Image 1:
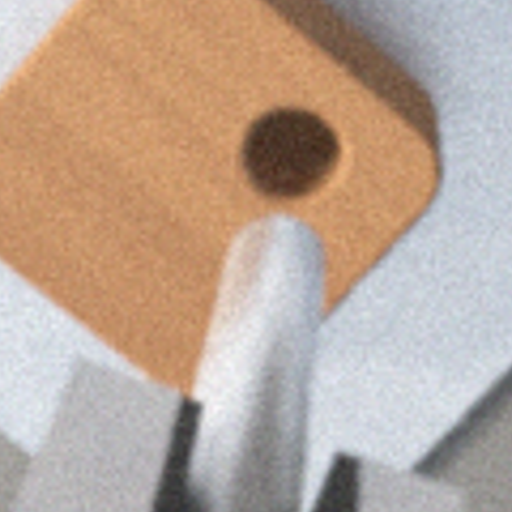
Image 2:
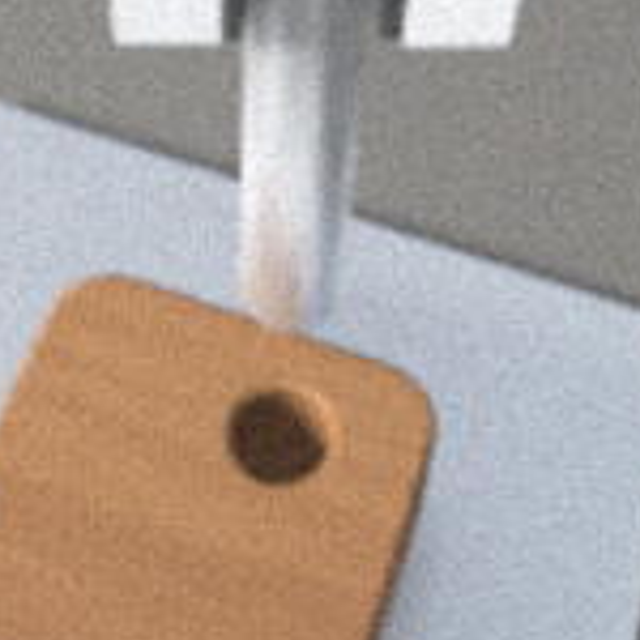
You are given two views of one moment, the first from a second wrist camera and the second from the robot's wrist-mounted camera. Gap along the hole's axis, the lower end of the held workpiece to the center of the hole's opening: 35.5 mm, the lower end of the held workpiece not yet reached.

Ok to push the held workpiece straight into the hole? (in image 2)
Yes. It's lined up and straight, so push it straight in.
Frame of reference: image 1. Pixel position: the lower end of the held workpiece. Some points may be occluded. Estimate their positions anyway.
(277, 261)
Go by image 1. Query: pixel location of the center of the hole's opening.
(294, 155)
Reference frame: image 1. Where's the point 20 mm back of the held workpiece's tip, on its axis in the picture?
(263, 342)
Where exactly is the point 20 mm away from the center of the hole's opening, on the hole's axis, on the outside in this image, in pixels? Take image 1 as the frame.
(284, 210)
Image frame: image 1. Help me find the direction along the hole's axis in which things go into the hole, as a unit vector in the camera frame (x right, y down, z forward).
[0.00, -0.26, 0.96]
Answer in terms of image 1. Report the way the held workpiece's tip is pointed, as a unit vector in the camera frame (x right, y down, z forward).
[0.00, -0.27, 0.96]
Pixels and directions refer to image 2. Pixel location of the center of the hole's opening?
(281, 432)
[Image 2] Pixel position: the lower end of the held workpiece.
(291, 287)
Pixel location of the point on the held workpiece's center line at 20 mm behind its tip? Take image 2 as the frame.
(297, 184)
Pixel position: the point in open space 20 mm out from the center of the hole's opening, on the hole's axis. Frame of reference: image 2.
(285, 356)
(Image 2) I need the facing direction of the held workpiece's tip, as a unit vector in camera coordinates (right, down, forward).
[-0.02, 0.64, 0.76]
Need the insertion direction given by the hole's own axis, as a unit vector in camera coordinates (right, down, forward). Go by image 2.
[-0.01, 0.65, 0.76]
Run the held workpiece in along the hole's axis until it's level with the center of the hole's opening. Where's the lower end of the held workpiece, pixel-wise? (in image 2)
(283, 432)
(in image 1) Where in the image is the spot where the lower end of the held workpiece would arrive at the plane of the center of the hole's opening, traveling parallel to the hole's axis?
(296, 156)
